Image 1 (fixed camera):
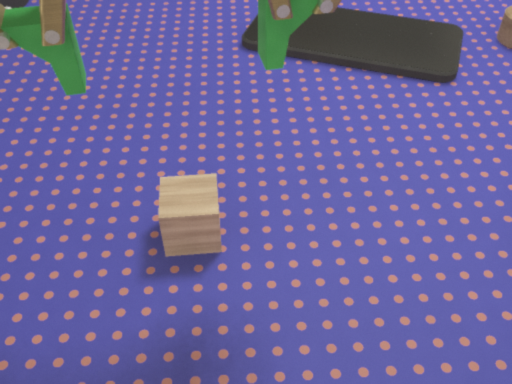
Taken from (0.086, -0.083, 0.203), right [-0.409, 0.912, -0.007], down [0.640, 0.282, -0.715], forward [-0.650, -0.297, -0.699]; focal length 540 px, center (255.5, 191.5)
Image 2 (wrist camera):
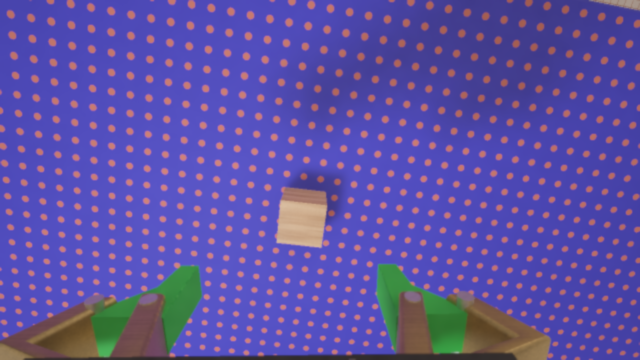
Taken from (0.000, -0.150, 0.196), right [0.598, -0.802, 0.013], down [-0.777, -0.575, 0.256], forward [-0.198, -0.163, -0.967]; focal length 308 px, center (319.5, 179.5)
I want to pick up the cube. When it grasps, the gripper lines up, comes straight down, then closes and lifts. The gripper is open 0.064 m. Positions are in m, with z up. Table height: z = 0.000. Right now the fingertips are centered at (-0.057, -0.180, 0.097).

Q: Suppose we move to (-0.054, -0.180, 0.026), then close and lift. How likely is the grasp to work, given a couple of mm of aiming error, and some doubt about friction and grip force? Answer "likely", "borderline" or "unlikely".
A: borderline

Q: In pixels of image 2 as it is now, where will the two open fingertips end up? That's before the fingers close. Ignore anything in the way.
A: (246, 207) and (355, 206)
